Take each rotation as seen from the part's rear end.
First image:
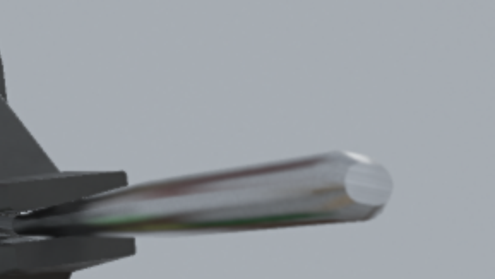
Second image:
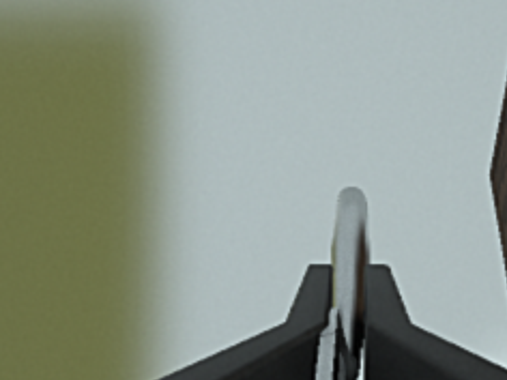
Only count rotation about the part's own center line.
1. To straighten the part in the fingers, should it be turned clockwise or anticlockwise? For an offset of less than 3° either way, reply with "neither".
Clockwise
